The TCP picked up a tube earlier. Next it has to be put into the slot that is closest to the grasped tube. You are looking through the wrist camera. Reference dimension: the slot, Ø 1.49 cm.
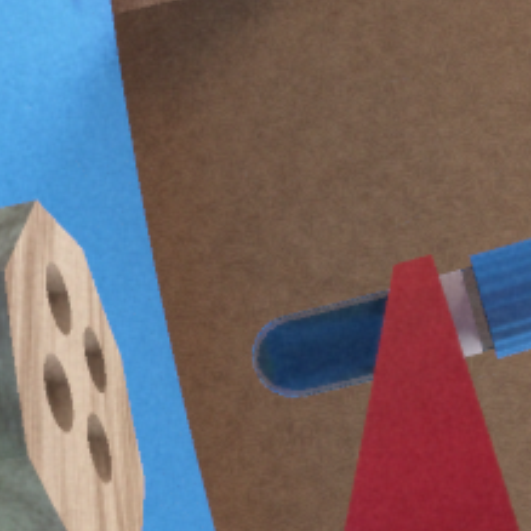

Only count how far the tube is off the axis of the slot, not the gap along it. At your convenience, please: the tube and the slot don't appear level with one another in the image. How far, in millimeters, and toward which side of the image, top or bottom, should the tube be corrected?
Toward the top, 2 mm
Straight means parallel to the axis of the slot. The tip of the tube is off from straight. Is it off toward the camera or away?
away
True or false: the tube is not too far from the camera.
True
